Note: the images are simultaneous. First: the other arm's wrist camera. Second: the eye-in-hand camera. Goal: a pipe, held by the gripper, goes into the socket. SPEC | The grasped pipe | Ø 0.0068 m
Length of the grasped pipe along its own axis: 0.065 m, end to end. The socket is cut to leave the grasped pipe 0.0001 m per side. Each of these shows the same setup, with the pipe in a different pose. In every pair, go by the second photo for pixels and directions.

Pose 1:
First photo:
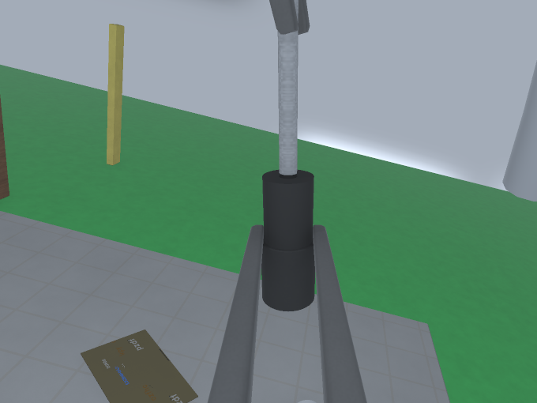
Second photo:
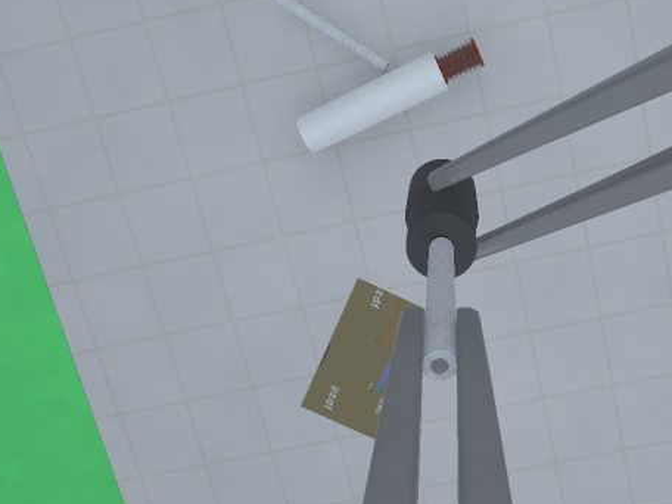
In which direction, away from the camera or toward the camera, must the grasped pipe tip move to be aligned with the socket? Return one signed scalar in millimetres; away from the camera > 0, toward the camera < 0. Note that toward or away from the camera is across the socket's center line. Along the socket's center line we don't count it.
0.0
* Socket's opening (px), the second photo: [441, 247]
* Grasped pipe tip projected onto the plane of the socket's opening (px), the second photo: [441, 247]
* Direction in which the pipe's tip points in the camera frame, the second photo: [-0.03, -0.44, 0.90]

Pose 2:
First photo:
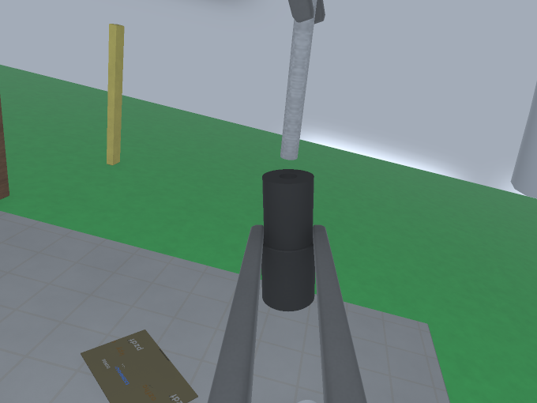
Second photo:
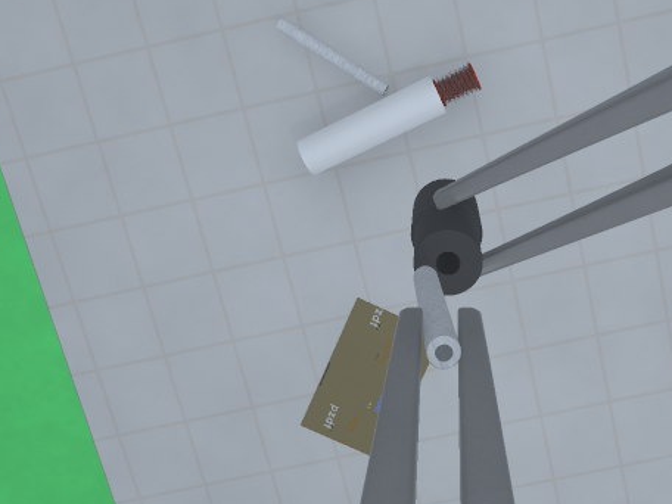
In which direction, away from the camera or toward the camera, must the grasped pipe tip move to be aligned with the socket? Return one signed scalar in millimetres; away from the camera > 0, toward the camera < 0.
-2.1
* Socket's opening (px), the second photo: [448, 263]
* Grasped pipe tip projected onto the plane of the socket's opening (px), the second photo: [425, 270]
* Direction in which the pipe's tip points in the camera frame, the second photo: [-0.11, -0.28, 0.95]

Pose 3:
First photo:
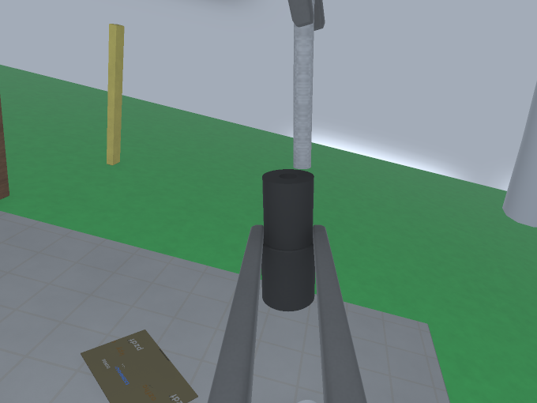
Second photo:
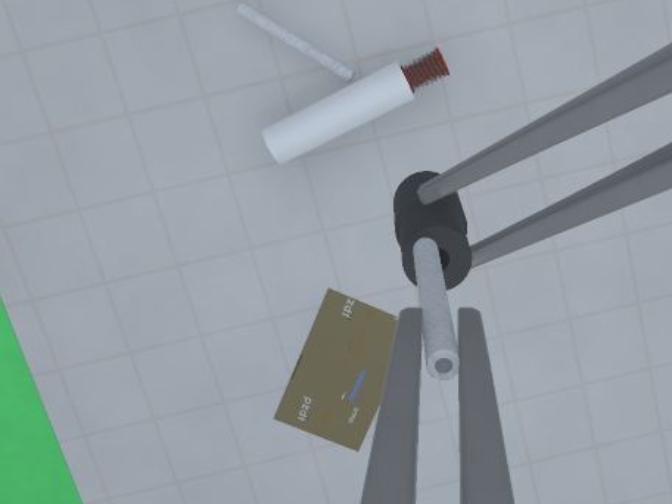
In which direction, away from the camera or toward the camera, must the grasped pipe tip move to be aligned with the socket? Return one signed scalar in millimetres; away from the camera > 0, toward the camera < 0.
4.9
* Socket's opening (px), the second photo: [437, 259]
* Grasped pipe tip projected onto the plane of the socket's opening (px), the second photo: [424, 245]
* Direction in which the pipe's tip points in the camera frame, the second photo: [-0.11, -0.43, 0.89]

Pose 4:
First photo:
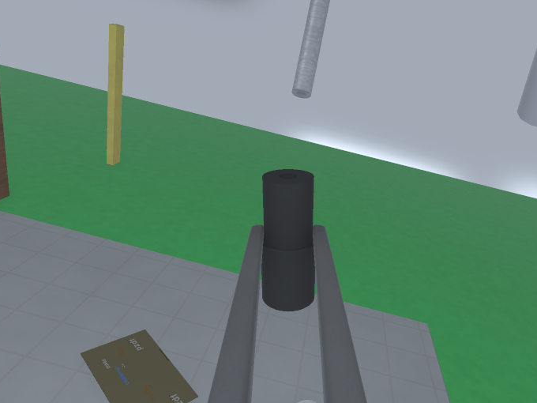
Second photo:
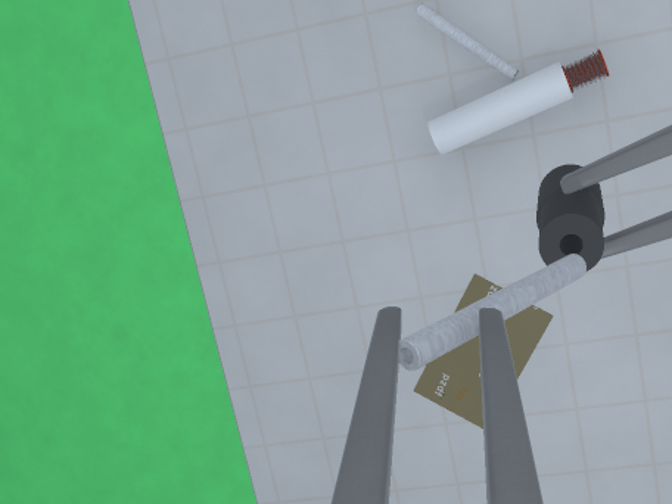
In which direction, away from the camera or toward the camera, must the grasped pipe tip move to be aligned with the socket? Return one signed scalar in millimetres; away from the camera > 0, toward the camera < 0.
5.0
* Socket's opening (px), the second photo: [571, 245]
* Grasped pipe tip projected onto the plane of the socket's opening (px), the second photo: [573, 229]
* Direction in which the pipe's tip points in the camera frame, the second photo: [0.62, -0.33, 0.71]

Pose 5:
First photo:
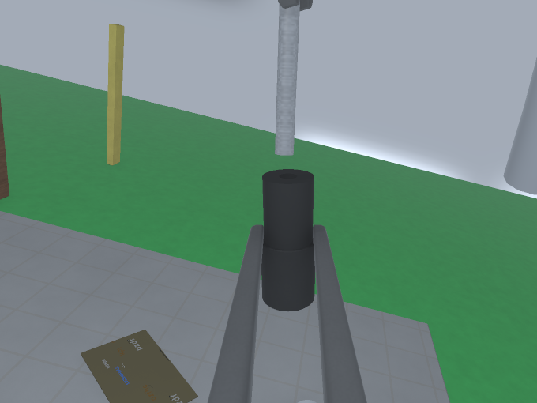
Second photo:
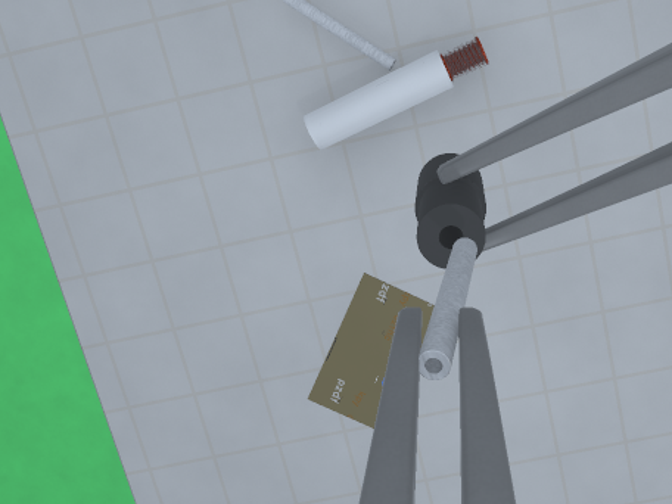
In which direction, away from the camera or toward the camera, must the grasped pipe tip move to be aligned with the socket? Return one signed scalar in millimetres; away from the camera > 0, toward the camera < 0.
-0.3
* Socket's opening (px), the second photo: [451, 237]
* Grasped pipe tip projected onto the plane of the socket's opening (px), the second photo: [464, 237]
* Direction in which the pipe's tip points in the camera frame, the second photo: [0.09, -0.43, 0.90]
